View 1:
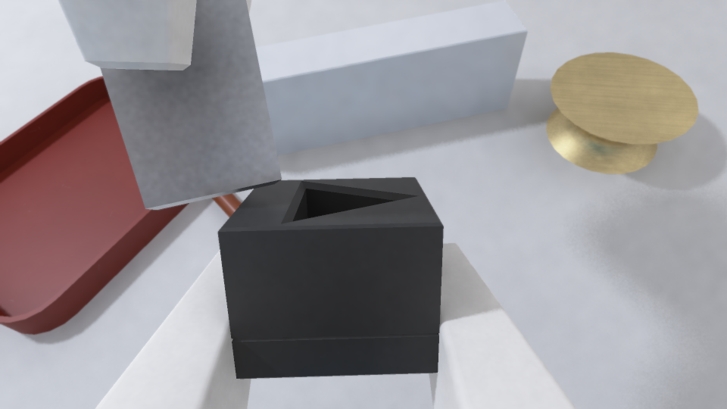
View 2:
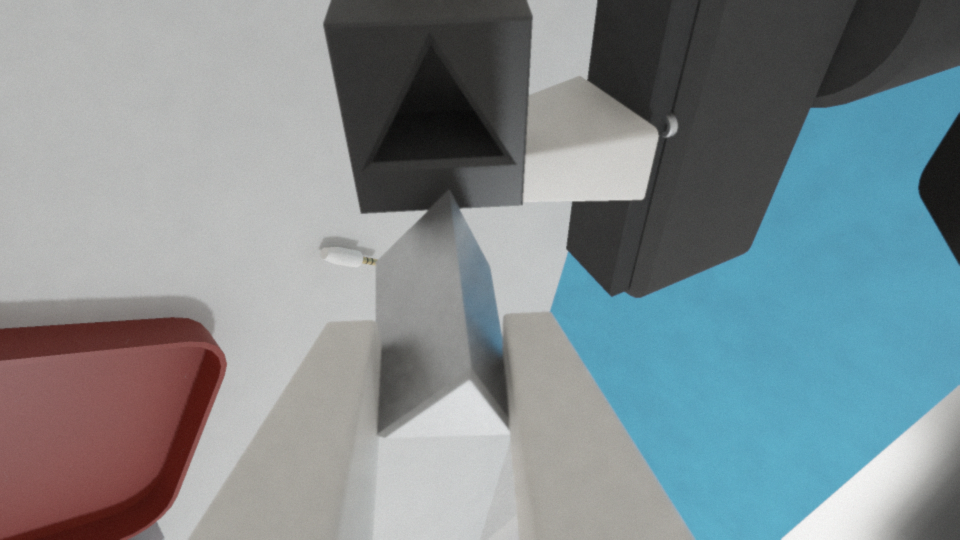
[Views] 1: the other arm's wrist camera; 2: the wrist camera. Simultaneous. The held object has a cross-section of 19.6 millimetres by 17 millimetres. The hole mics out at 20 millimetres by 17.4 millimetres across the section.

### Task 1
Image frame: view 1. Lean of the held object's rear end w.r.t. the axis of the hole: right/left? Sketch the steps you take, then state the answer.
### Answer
Tip at (216, 188)
10 mm back along its center line: (200, 126)
If it were straight, that would be at (208, 125)
The difference has a component of 7.9 px left
At about 6.86 px/mm, that's 7.9 / 6.86 = 1.2 mm
Its rear end leans asin(1.2 / 10) = 7° that way, so its tip points right
So: left

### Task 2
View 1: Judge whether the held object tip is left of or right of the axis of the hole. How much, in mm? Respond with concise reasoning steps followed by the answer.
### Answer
Tip at (216, 188), hole at (335, 197)
Gap along the axis ≈ 1.8 mm
Pushed straight in, it lands at (217, 199)
Its miss has a component of 117.0 px left
Scale that way ≈ 6.33 px/mm
Offset = 117.0 / 6.33 = 18.5 mm
So: left, 18.5 mm

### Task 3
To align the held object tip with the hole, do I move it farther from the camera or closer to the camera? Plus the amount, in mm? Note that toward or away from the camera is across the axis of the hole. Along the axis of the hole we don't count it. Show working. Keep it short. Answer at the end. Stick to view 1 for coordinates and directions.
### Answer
View 1: tip at (216, 188), hole at (335, 197)
View 2: tip at (438, 238), hole at (436, 128)
Let g be the gap along the axis, d the offset away from view 1's camera, and s the offset to the right in view 1
s ≈ -18.5 mm
In view 1 it looks 2.3 mm out along the axis: 0.96 g + 0.28 d + 0.04 s = 2.3
In view 2 it looks -0.2 mm across the axis (right is positive): -0.97 d - 0.23 s = -0.2
Solving: g = 1.8 mm, d = 4.6 mm
So: closer, 4.6 mm

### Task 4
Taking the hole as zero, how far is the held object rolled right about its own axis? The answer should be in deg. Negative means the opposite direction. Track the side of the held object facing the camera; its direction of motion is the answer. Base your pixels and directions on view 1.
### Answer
-11
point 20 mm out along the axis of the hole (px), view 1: (329, 67)
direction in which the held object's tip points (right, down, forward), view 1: [0.13, 0.93, 0.34]
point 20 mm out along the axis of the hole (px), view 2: (439, 216)
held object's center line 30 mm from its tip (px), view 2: (454, 406)
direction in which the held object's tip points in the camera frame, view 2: [-0.12, -0.76, 0.64]
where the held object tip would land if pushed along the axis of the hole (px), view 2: (438, 231)
